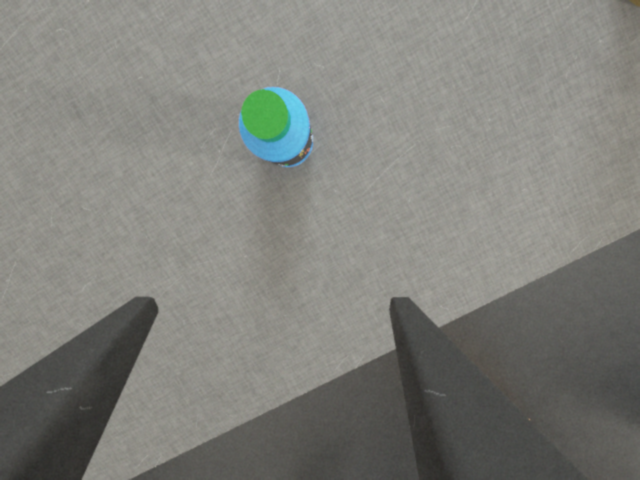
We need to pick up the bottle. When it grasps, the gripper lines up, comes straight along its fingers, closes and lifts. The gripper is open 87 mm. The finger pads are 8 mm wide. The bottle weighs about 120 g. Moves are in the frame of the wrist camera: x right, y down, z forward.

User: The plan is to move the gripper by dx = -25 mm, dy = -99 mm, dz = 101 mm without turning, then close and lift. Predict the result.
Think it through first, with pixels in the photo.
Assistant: Open fingertips: [198, 133] and [321, 132]
Their height above the table: 74 mm
Way in: clear.
The fingers overlap it by 29 mm from their tips.
Width at the pads: 47 mm
Once gripped, the pads press on it about 20° from head-on.
Weight: about 120 g
Center of mass: [279, 131]
The pads can hold that.
Answer: It's held firmly, and lifts cleanly.
